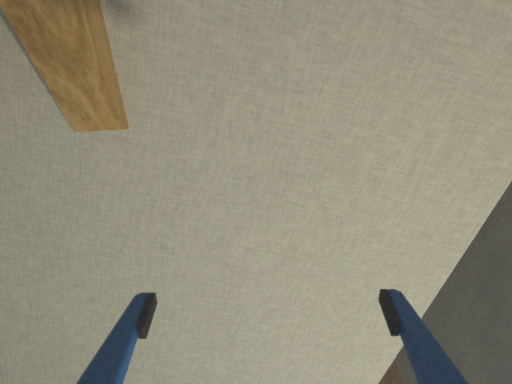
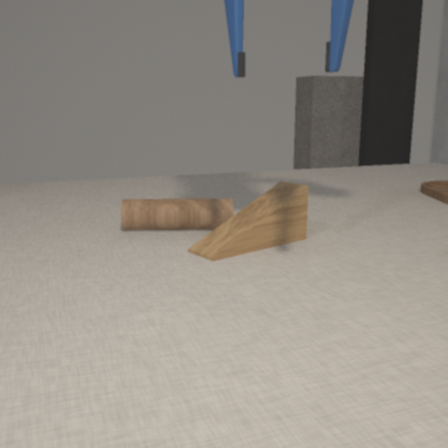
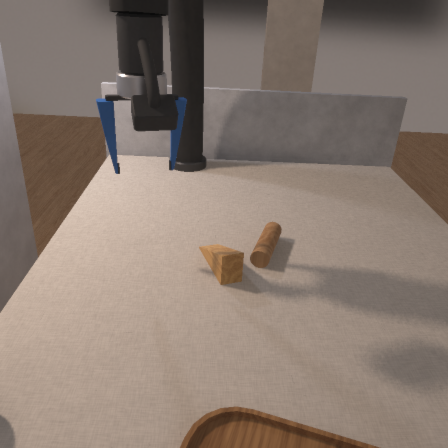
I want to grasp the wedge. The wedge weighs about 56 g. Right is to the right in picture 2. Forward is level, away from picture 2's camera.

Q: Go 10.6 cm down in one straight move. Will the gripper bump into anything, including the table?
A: No.
